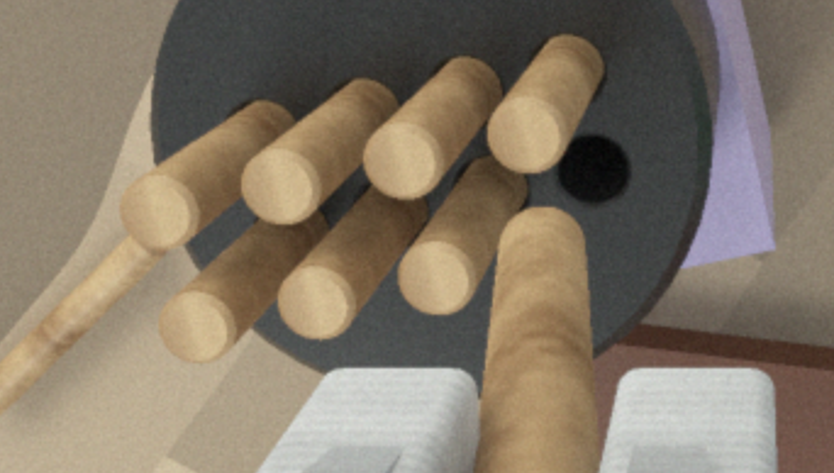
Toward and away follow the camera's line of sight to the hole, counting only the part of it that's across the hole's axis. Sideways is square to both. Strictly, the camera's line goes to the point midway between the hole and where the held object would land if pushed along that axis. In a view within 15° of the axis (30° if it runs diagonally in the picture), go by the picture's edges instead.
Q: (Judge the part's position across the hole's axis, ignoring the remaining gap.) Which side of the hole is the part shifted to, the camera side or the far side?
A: The camera side, 4 mm.

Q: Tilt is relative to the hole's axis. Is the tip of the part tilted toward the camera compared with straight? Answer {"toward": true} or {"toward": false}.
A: {"toward": false}

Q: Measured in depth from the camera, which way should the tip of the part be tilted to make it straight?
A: Toward the camera

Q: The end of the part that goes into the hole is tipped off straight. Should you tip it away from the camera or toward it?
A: toward

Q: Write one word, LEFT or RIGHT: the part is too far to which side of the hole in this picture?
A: LEFT

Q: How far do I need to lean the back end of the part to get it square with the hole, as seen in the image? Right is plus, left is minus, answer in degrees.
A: -7.8°
